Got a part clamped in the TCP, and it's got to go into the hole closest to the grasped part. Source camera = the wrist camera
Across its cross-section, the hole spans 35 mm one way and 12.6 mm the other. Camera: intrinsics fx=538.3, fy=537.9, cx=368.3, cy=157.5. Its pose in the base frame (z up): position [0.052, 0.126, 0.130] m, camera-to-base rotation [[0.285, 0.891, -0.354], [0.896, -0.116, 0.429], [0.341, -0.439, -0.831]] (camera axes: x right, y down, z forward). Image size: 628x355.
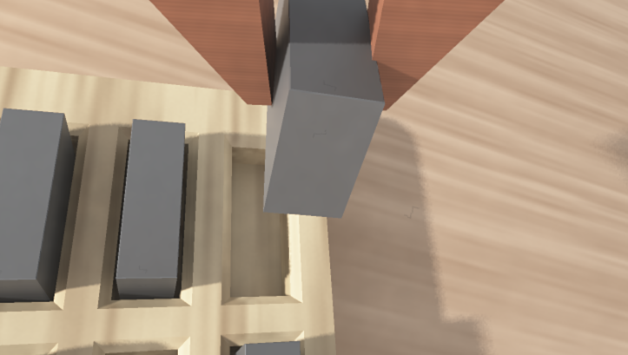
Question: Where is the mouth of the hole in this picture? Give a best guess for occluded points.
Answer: (261, 214)
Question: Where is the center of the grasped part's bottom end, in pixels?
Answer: (300, 128)
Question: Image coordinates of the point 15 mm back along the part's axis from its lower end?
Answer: (321, 46)
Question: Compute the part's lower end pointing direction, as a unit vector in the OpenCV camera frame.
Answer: [-0.26, 0.68, 0.69]
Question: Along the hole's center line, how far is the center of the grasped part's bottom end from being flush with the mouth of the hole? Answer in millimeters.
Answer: 44.3 mm
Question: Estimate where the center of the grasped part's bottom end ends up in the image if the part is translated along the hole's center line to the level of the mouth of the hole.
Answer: (252, 227)
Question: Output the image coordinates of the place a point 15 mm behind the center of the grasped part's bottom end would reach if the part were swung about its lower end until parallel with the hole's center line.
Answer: (328, 71)
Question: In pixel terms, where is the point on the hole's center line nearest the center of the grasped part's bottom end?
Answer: (312, 112)
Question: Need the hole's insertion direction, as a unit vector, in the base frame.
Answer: [0.00, 0.00, -1.00]
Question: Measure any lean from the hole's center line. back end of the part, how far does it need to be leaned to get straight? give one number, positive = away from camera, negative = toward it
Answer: -14°
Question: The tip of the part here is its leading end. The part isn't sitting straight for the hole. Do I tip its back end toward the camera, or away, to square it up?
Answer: Toward
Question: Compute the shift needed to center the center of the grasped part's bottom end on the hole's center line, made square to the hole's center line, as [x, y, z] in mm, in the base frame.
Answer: [-2.5, 2.6, 0.0]
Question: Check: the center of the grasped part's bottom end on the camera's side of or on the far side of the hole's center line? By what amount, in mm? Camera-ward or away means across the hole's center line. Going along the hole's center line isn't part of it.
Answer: 3.6 mm to the camera's side
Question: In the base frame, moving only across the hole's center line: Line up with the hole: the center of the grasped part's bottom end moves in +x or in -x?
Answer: -x
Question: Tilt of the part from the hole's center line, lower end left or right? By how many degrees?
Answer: 9 degrees right
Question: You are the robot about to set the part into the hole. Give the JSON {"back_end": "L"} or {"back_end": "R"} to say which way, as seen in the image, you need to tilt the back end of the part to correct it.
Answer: {"back_end": "R"}
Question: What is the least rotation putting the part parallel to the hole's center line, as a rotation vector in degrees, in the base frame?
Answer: [1, 17, 0]
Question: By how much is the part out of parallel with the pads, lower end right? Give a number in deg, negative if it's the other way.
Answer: -10
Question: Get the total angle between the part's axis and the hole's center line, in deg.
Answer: 17
